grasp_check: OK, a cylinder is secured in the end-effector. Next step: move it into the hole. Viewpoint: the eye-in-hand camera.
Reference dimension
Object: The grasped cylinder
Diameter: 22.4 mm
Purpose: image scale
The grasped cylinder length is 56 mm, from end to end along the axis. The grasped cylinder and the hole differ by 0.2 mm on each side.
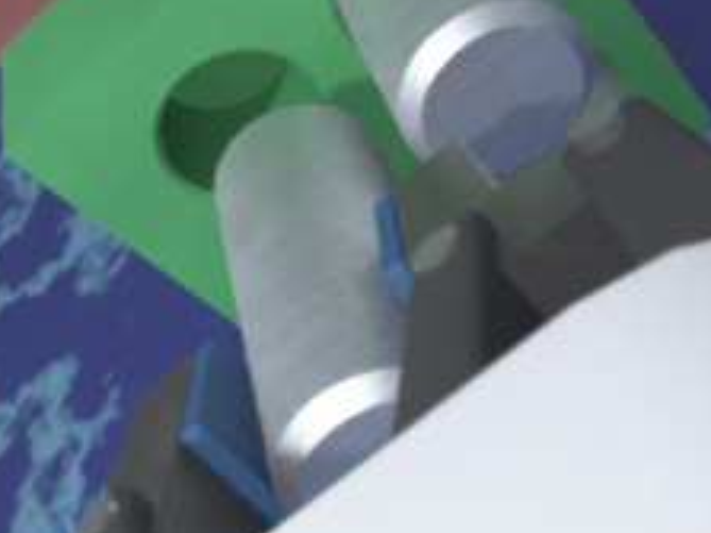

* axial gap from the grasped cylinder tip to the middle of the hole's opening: 10.4 mm
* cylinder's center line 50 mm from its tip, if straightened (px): (403,464)
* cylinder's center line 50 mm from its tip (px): (383,435)
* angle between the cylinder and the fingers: 14°
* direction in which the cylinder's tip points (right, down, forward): [-0.17, -0.55, 0.82]
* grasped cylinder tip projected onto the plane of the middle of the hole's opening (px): (283,133)

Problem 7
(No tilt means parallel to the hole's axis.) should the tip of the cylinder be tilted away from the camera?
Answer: no

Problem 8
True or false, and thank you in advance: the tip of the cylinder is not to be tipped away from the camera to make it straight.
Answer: True
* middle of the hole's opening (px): (245,130)

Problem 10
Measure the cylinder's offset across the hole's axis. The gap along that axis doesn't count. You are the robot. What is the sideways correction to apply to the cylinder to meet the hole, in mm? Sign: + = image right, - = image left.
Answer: -4.8 mm

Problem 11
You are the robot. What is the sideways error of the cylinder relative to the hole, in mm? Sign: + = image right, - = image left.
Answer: +4.8 mm

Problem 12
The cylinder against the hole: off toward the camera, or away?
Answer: away

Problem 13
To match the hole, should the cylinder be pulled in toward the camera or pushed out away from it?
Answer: Pulled in
